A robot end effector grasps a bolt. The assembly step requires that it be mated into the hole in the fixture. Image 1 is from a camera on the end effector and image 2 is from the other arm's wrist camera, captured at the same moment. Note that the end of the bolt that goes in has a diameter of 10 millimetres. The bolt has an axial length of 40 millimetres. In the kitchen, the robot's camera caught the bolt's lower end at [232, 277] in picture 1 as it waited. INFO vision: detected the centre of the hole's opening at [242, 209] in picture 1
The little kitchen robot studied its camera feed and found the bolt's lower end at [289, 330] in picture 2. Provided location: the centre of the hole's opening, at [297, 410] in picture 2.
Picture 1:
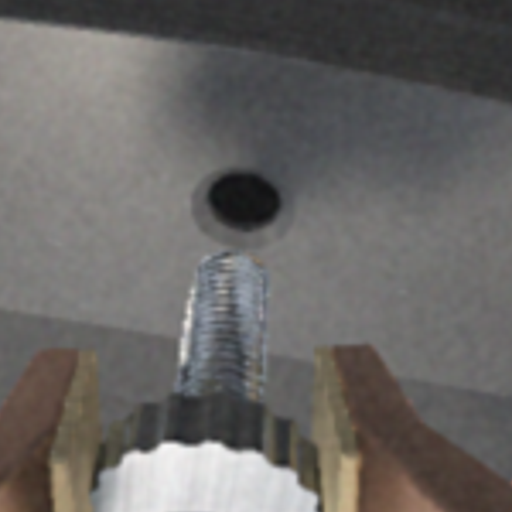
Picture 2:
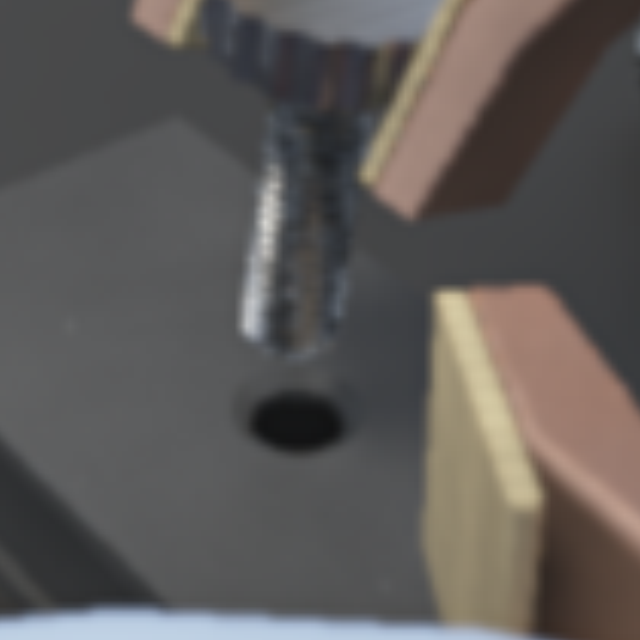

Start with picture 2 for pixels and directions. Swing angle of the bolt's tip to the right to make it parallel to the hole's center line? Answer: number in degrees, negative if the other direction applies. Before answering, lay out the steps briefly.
Tip at [289, 330]
30 mm back along its center line: [326, 76]
If it were straight, that would be at [298, 77]
The difference has a component of 27.6 px to the right
At about 10.86 px/mm, that's 27.6 / 10.86 = 2.5 mm
Its back end leans asin(2.5 / 30) = 5° that way, so its tip points to the left
So: 5

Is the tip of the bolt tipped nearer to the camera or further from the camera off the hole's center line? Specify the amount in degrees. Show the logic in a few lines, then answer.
If it were straight, the bolt would be seen about 51° from end-on
It's seen about 52° from end-on
Its back end leans 52 - 51 = 1° further from the camera, so its tip points nearer to the camera
So: 1° nearer
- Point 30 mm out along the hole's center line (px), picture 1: [213, 367]
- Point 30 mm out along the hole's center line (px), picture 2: [307, 179]
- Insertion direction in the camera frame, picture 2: [0.00, 0.74, 0.67]
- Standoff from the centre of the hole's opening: 12.2 mm
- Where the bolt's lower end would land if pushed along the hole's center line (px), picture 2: [286, 418]
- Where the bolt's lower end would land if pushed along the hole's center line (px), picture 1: [242, 219]

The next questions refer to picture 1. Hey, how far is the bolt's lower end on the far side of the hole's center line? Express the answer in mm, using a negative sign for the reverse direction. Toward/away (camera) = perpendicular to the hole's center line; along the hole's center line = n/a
1.8

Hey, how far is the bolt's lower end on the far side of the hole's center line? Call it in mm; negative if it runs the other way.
1.8
